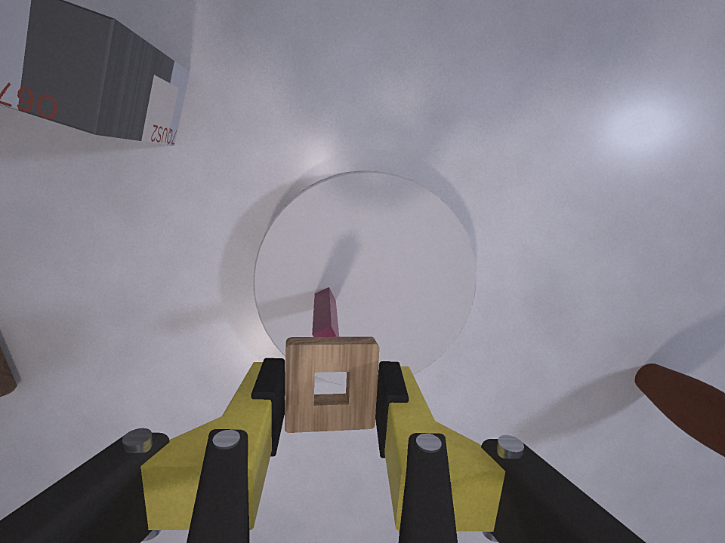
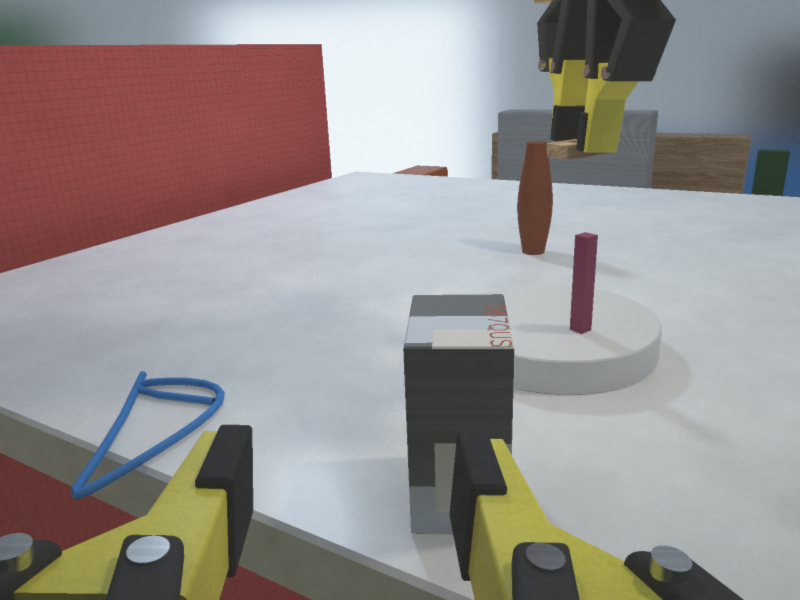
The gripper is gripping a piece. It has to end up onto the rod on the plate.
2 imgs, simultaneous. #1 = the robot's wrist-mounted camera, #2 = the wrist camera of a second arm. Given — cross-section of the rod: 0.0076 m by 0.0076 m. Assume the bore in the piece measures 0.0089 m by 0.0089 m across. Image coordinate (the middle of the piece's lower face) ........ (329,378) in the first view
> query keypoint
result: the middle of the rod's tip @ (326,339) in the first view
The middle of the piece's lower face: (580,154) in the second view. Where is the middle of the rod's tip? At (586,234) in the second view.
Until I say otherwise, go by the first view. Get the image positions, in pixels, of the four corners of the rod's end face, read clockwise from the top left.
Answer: (312,334), (331,326), (340,343), (320,352)

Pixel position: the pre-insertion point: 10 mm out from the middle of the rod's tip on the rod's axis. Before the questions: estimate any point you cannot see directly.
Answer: (326,351)

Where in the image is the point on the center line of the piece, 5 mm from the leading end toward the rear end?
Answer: (331,386)

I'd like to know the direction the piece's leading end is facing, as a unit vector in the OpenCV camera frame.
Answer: [-0.16, -0.18, 0.97]

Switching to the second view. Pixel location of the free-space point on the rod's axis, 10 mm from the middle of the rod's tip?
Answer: (587,214)

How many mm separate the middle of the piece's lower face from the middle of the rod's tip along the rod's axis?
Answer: 37.9 mm

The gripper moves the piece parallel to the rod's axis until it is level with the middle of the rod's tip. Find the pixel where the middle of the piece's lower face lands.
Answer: (575,235)

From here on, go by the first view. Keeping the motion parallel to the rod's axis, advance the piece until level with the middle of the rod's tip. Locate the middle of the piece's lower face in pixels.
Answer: (328,325)

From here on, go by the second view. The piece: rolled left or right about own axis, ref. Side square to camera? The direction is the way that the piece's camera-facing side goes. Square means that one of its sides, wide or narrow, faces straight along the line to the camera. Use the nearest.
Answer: Right

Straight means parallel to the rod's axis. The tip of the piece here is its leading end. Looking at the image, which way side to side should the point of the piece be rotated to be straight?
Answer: Left

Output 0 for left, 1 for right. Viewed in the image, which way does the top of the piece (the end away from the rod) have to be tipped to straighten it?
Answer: 1

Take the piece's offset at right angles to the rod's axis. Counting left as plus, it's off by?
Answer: 4.8 mm

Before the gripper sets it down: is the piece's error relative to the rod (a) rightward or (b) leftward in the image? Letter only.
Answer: b

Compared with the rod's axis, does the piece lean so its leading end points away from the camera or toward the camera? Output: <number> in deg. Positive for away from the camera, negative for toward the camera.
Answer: -2

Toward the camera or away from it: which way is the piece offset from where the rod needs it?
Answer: Toward

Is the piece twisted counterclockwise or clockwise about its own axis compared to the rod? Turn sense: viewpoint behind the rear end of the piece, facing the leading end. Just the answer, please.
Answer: Clockwise

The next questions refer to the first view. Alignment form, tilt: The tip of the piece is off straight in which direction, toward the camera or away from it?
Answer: The tip is off straight by 4° away from the camera.

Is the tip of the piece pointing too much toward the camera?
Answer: No
